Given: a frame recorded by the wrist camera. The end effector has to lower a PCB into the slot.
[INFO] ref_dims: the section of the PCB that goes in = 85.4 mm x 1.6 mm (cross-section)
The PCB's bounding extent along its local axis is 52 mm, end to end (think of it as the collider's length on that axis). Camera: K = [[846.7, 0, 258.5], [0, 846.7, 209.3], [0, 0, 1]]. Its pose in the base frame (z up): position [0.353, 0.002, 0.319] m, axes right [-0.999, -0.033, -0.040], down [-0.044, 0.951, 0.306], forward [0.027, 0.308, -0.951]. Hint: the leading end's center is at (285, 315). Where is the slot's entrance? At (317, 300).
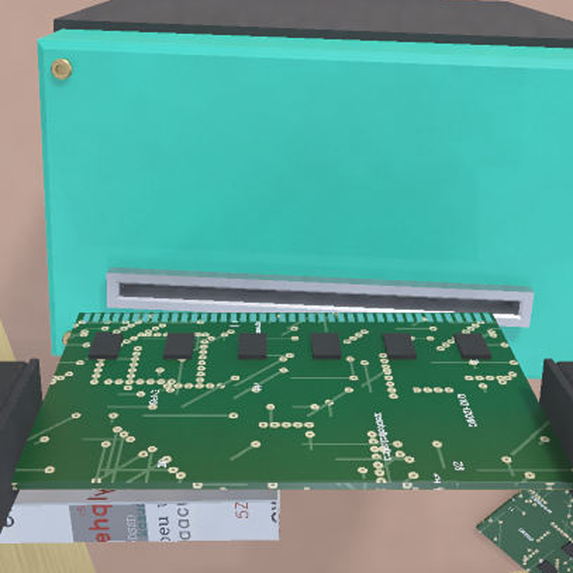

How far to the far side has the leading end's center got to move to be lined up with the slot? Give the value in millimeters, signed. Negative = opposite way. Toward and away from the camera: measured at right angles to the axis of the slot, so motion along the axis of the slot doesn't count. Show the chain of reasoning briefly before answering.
Leading end at (285, 315), slot at (317, 300)
Gap along the axis ≈ 8.6 mm
Pushed straight in, it lands at (285, 298)
Its miss has a component of 1.9 px to the near side
Scale that way ≈ 4.24 px/mm
Offset = 1.9 / 4.24 = 0.4 mm
Final answer: 0.4

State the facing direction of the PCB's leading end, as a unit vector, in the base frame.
[0.04, -0.07, -1.00]

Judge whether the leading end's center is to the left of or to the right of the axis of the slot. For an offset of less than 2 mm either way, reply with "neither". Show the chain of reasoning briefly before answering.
Leading end at (285, 315), slot at (317, 300)
Gap along the axis ≈ 8.6 mm
Pushed straight in, it lands at (285, 298)
Its miss has a component of 31.8 px left
Scale that way ≈ 4.62 px/mm
Offset = 31.8 / 4.62 = 6.9 mm
Final answer: Left

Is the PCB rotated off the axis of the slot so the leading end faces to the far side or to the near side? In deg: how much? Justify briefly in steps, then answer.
Leading end at (285, 315)
50 mm back along its center line: (294, 476)
If it were straight, that would be at (282, 456)
The difference has a component of 21.1 px to the far side
At about 5.66 px/mm, that's 21.1 / 5.66 = 3.7 mm
Its tail end leans asin(3.7 / 50) = 4° that way, so its leading end points to the near side
Final answer: 4° to the near side

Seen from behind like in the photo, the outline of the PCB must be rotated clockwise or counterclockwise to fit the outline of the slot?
clockwise

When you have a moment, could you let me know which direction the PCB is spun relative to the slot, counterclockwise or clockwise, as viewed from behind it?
Counterclockwise

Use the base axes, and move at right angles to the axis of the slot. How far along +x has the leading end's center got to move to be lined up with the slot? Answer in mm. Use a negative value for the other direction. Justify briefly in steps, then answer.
Move right ≈ 6.9 mm, along [-1.00, -0.07, 0.00]
Move to the far side ≈ 0.4 mm, along [-0.07, 1.00, 0.00]
x: 6.9 × -1.0 + 0.4 × -0.07 = -6.9 mm
Final answer: -6.9

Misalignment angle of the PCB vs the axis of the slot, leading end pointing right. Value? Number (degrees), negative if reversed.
-2

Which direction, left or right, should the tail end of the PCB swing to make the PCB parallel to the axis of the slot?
Left

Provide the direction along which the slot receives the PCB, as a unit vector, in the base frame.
[0.00, 0.00, -1.00]

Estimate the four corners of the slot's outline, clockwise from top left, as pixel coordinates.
(120, 284), (518, 302), (516, 316), (121, 297)

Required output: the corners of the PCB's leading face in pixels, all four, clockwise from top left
(89, 312), (482, 312), (481, 319), (89, 318)

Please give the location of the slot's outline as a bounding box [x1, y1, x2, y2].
[120, 284, 518, 316]

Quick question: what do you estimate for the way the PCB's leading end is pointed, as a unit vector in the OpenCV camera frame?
[0.00, -0.38, 0.93]
